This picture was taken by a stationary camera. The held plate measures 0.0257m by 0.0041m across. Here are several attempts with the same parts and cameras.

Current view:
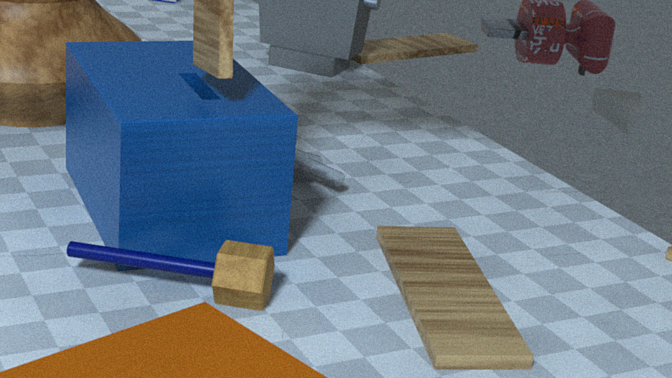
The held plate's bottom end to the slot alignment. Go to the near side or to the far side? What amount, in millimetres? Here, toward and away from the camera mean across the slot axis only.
far side, 11.0 mm
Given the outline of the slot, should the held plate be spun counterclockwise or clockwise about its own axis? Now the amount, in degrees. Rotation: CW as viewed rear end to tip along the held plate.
0°
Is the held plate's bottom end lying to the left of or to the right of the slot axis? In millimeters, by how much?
right, 3.7 mm
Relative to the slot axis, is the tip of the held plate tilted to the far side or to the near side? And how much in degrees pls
near side, 7°
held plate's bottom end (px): (212,71)
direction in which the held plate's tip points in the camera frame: [-0.04, 0.97, 0.26]

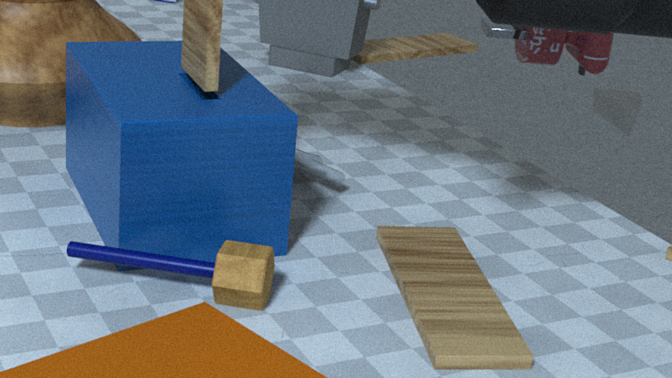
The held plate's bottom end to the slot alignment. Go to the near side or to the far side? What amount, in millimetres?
0.0 mm
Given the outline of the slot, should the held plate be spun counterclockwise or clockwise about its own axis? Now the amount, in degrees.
0°
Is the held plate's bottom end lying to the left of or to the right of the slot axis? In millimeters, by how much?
left, 0.1 mm
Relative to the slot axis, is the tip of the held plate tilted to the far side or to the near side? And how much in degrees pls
0°
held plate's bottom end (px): (198,79)
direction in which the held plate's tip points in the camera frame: [-0.09, 0.93, 0.37]
